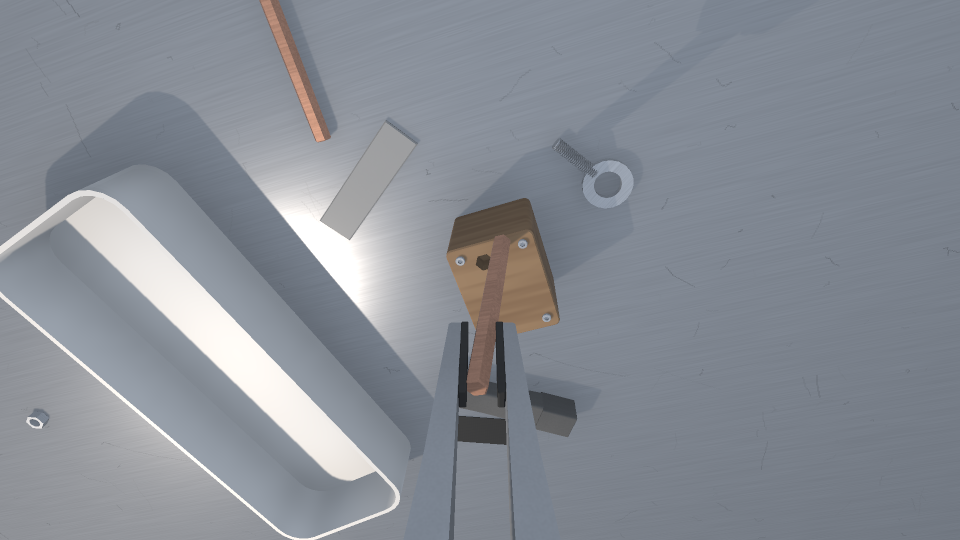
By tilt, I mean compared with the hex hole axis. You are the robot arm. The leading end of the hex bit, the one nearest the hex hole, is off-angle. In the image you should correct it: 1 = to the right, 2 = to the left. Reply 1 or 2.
2

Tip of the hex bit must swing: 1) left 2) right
1

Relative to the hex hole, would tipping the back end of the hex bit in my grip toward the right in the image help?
Yes

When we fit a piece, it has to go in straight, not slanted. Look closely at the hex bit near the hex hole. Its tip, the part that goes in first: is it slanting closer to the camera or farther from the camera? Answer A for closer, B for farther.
A

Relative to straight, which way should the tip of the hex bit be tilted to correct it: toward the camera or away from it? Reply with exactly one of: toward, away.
away

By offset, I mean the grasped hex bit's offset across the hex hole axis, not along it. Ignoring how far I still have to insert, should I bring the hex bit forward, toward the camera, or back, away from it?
I should bring it back.

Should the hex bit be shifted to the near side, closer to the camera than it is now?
No

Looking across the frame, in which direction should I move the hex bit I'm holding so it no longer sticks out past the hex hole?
To the left.

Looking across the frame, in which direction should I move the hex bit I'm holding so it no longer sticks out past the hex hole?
To the left.

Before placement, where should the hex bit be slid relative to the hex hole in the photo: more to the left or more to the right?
It should be slid more to the left.
